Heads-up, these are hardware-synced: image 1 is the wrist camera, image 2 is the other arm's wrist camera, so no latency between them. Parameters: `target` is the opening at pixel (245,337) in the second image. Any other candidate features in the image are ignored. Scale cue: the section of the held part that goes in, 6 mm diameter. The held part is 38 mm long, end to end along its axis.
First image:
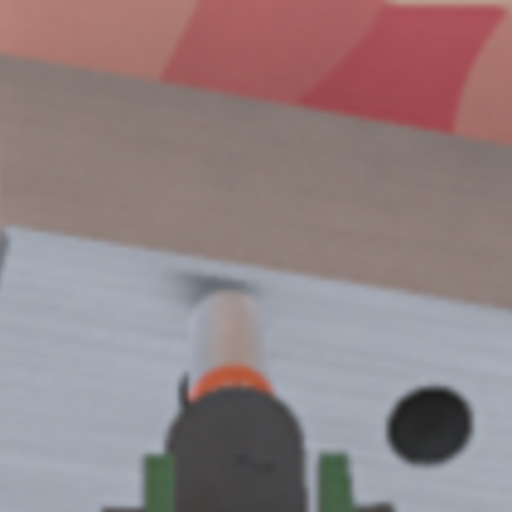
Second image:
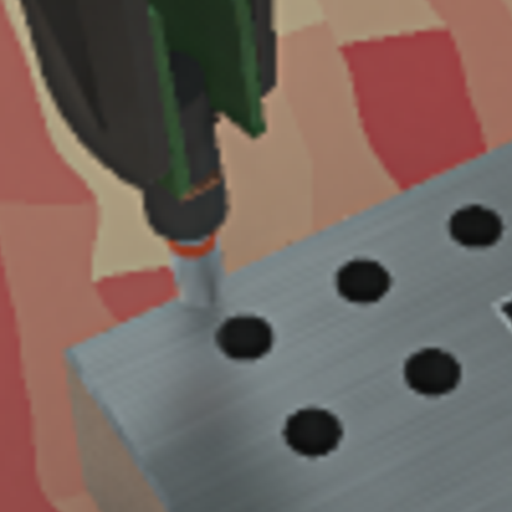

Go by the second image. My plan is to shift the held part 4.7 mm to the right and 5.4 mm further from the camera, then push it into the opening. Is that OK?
No. That move goes the wrong way. Tilt the held part's tail end 4° to the right and 3° further from the camera, pivoting on its tip. Move the held part 4.7 mm to the right and 5.4 mm nearer to the camera. Then guide it straight in.
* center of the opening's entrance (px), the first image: x=223, y=393
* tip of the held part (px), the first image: x=228, y=326
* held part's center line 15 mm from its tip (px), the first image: x=234, y=441
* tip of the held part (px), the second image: x=201, y=287
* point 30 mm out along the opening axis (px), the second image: x=237, y=173
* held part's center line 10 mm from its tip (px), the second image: x=192, y=238
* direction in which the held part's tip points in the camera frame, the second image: [0.07, 0.58, 0.81]
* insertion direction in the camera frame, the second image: [0.01, 0.63, 0.78]
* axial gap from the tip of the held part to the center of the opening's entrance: 3.1 mm
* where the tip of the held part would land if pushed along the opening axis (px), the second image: x=203, y=303
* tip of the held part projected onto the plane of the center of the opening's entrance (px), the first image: x=223, y=305
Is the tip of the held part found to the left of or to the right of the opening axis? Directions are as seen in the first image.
right
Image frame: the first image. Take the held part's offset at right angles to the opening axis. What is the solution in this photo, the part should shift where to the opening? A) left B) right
A
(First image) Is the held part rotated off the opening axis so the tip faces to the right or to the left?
right
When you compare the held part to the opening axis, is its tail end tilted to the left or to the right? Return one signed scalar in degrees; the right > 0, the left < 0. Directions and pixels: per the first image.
-5
